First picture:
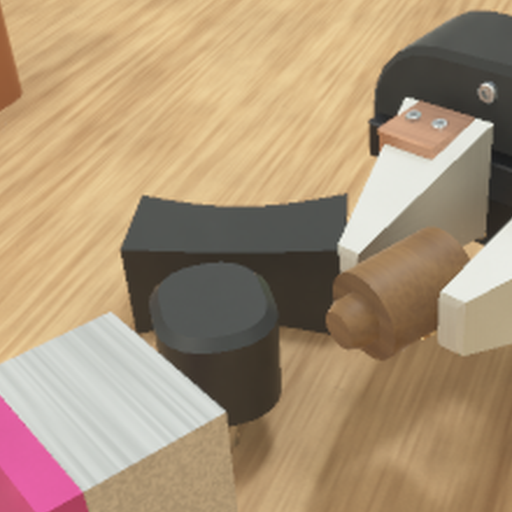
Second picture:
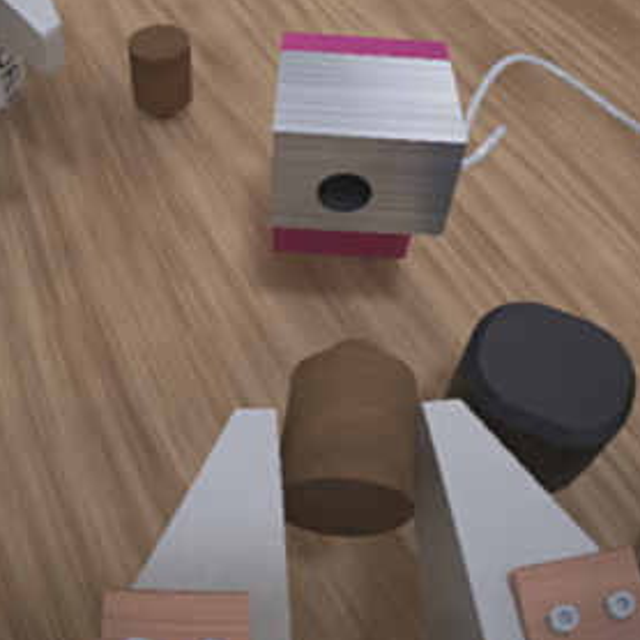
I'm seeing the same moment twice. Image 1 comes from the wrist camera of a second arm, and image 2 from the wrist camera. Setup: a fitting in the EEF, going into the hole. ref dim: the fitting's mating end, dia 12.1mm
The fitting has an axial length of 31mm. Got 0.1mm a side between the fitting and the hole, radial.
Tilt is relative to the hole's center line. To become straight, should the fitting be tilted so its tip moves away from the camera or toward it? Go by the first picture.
It should be tilted so its tip moves toward the camera.
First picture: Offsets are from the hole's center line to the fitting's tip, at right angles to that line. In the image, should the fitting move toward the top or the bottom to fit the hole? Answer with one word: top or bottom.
bottom
